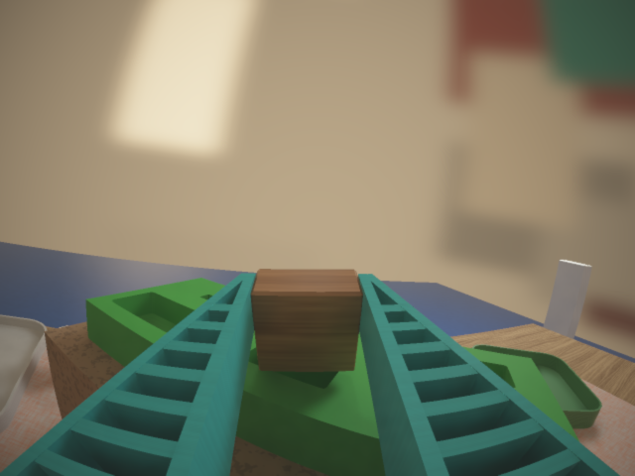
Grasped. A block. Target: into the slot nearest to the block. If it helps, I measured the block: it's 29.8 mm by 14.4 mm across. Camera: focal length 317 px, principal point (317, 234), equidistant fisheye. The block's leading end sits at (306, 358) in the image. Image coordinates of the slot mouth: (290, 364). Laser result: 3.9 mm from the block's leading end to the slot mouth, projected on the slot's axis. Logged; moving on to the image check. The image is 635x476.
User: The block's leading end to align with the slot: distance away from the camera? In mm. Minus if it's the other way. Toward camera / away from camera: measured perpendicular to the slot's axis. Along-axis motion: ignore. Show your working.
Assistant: Leading end at (306, 358), slot at (290, 364)
Gap along the axis ≈ 3.9 mm
Pushed straight in, it lands at (305, 368)
Its miss has a component of 1.3 px toward the camera
Scale that way ≈ 1.4 px/mm
Offset = 1.3 / 1.4 = 0.9 mm
=> 0.9
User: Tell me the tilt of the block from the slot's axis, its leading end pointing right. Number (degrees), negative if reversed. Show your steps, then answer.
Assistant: Leading end at (306, 358)
20 mm back along its center line: (306, 308)
If it were straight, that would be at (315, 301)
The difference has a component of 8.1 px left
At about 3.32 px/mm, that's 8.1 / 3.32 = 2.4 mm
Its upper end leans asin(2.4 / 20) = 7° that way, so its leading end points right
=> 7
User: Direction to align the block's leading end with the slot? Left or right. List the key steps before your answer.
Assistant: Leading end at (306, 358), slot at (290, 364)
Gap along the axis ≈ 3.9 mm
Pushed straight in, it lands at (305, 368)
Its miss has a component of 15.4 px right
Scale that way ≈ 3.01 px/mm
Offset = 15.4 / 3.01 = 5.1 mm
=> left
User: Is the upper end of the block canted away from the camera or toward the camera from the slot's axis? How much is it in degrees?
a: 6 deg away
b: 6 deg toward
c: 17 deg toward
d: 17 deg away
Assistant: c
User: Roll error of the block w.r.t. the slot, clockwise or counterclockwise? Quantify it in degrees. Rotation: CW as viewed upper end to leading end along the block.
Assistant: counterclockwise, 25 deg
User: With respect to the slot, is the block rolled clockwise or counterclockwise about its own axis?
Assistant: counterclockwise
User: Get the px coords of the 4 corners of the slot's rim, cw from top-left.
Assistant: (238, 357), (262, 343), (340, 369), (324, 389)
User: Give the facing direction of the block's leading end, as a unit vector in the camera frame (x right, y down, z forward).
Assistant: [-0.02, 0.93, 0.36]
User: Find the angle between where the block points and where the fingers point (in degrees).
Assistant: 90 deg
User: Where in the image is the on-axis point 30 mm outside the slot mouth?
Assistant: (302, 279)
